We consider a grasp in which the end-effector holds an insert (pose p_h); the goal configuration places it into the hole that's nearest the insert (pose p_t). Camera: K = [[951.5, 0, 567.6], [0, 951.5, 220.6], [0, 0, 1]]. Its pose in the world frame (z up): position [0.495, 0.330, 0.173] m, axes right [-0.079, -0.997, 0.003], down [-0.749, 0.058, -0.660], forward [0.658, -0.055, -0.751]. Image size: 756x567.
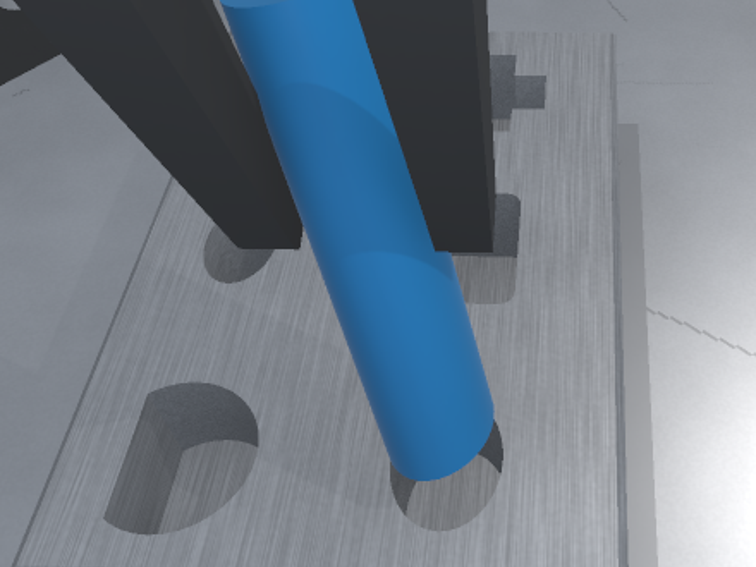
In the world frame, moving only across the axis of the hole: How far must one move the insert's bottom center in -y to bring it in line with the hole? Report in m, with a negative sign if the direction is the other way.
0.000
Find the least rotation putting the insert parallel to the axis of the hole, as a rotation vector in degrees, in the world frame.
[9, -18, 0]
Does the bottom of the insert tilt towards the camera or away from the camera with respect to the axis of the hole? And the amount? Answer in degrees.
19.7° towards
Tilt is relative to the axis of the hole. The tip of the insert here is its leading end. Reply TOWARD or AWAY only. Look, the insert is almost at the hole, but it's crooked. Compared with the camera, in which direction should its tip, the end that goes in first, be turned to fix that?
AWAY
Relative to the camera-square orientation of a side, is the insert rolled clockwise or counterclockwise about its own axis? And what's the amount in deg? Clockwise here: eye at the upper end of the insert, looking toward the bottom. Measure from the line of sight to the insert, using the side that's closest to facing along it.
21.2° clockwise
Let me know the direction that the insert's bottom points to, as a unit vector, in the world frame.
[-0.31, -0.15, -0.94]
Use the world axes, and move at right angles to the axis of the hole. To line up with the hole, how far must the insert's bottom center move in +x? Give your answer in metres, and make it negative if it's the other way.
-0.001
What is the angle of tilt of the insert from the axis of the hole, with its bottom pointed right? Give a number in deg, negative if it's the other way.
+5.4
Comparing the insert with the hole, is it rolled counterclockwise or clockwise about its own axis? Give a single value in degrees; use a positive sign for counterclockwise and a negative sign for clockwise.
0.0
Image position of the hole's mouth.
(446, 459)
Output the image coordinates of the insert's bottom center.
(441, 425)
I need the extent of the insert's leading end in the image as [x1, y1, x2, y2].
[387, 377, 494, 480]
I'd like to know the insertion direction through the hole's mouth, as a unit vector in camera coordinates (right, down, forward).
[0.00, 0.66, 0.75]
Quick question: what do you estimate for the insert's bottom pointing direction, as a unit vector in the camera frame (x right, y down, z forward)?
[0.17, 0.85, 0.51]
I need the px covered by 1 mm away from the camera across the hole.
6.7
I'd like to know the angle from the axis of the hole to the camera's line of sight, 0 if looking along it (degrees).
28.1
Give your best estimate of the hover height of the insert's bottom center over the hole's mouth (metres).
0.008
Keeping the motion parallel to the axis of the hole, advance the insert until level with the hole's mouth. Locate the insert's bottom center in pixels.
(447, 455)
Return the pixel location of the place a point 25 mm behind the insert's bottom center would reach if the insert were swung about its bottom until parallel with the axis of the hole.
(419, 311)
